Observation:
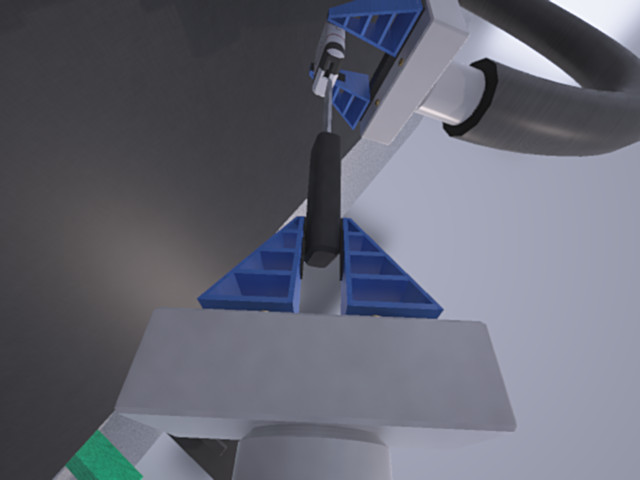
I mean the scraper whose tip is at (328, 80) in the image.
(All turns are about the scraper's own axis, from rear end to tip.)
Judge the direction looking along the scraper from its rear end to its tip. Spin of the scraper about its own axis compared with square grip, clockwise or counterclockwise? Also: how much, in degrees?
Clockwise, 17°
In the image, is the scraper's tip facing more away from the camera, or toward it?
Away
